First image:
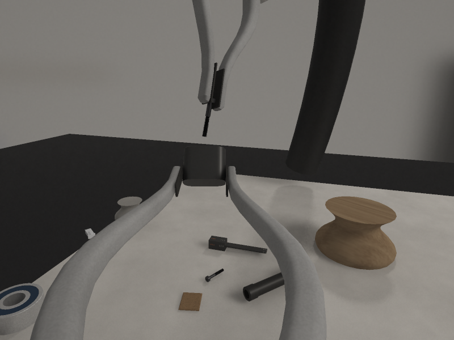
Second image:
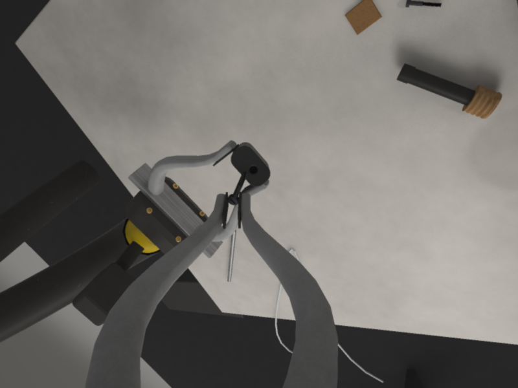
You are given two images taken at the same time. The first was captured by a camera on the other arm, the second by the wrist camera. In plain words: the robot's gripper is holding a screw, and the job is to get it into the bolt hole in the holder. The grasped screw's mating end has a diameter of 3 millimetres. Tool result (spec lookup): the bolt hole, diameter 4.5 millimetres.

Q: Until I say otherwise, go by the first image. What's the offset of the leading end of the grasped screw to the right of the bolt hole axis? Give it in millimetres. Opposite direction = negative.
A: -3.0
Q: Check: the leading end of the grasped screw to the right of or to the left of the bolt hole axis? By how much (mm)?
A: 3.0 mm left
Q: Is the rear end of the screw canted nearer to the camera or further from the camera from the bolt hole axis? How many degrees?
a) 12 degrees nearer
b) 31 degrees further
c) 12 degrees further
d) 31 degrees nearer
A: d
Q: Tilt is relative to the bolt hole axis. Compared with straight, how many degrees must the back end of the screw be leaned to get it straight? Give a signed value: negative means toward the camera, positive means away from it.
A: +31°
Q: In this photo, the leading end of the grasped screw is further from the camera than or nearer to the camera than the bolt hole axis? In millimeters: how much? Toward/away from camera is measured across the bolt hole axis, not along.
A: 3.3 mm nearer
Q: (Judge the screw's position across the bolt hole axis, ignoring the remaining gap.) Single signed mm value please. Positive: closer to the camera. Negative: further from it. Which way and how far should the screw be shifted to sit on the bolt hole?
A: -3.3
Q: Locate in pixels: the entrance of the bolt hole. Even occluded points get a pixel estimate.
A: (209, 150)
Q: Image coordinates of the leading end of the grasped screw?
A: (204, 136)
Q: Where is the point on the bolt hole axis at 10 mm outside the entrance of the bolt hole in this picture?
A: (209, 135)
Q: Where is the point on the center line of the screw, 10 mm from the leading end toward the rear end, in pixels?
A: (207, 119)
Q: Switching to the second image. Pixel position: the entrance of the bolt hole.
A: (253, 170)
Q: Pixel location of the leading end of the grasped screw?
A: (245, 172)
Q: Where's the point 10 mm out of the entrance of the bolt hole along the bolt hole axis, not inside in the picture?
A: (253, 173)
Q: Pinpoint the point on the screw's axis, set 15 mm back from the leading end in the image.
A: (237, 191)
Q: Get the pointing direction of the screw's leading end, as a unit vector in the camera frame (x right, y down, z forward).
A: [0.25, -0.67, 0.70]
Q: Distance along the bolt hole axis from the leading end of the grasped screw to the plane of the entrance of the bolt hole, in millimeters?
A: 7.5 mm
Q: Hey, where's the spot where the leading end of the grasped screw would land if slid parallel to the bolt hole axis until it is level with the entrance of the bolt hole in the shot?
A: (245, 170)
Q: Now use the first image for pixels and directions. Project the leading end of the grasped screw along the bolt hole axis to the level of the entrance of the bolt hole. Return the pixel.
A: (204, 148)
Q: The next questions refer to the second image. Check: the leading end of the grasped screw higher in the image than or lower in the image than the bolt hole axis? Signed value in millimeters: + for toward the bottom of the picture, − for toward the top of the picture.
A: 0.2
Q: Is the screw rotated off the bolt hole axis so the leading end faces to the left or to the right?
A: right
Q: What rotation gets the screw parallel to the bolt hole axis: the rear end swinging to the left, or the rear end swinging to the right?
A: right
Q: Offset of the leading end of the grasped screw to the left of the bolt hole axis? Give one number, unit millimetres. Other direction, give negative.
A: 4.4
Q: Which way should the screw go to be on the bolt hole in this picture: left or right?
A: right
